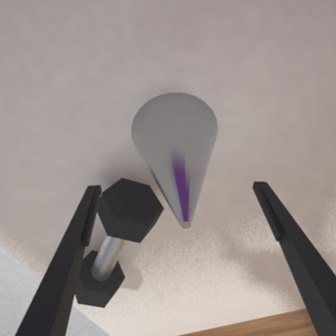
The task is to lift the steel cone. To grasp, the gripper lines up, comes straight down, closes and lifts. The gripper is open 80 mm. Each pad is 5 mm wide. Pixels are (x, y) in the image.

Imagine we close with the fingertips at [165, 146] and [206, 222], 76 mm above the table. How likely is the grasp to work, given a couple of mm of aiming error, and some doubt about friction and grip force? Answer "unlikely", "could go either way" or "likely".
could go either way
